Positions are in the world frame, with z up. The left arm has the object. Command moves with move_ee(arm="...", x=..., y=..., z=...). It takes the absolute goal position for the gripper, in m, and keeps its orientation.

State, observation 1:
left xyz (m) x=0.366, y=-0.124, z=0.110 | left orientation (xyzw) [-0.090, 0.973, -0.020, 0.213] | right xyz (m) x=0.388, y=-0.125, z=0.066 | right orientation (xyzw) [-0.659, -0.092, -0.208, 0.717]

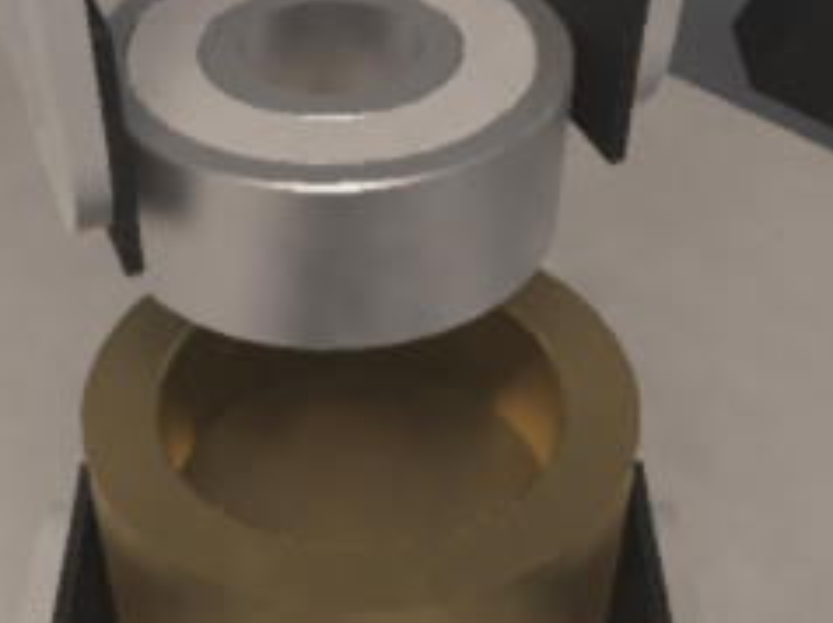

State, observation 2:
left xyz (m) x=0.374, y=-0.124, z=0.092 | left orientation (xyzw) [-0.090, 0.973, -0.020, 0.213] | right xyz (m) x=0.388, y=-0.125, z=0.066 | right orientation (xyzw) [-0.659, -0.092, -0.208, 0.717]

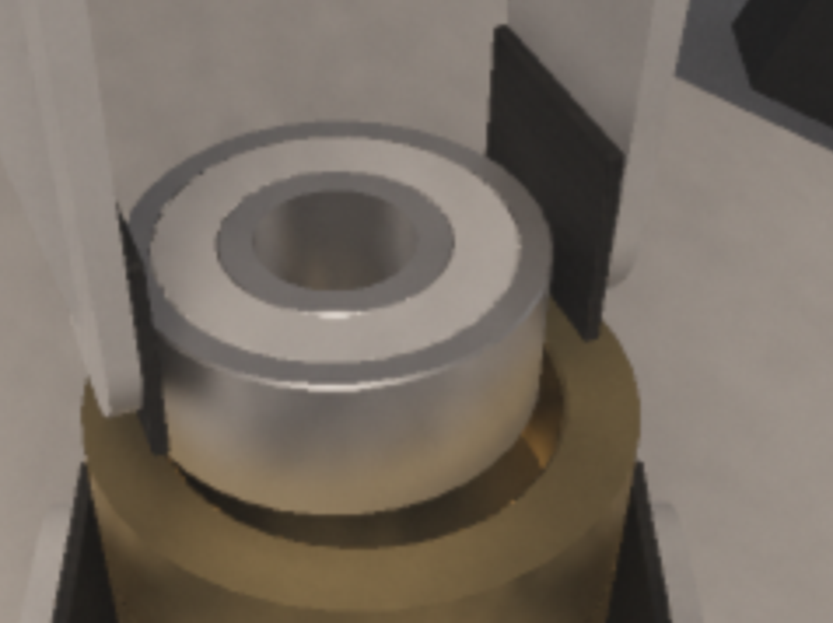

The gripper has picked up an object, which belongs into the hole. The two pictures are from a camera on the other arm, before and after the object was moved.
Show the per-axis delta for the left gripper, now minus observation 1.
x=0.008, y=0.000, z=-0.018

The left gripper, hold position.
move_ee(arm="left", x=0.374, y=-0.124, z=0.092)
